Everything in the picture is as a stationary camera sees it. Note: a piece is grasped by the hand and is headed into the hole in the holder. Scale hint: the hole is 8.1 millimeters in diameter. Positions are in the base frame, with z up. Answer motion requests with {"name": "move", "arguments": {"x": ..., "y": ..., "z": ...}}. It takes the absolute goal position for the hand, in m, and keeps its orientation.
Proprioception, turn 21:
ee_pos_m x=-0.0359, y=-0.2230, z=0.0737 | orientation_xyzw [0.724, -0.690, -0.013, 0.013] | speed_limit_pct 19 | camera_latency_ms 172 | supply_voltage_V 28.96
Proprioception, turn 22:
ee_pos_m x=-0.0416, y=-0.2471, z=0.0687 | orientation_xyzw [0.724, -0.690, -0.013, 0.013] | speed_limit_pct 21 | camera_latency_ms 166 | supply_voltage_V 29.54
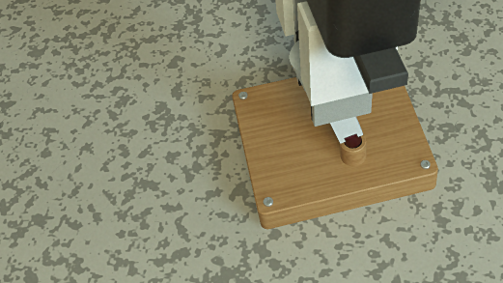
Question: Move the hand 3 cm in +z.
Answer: {"name": "move", "arguments": {"x": -0.0416, "y": -0.2471, "z": 0.0987}}
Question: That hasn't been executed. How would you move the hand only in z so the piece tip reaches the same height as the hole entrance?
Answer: {"name": "move", "arguments": {"x": -0.0416, "y": -0.2471, "z": 0.0614}}
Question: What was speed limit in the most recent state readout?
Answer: 21%
